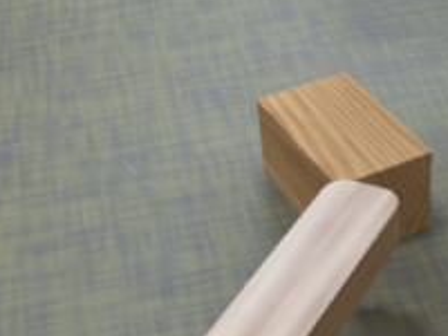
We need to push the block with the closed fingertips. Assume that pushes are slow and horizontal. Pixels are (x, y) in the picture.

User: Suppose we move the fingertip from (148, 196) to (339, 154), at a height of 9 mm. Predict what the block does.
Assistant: It slides, and turns clockwise by about 70° (seen from above).
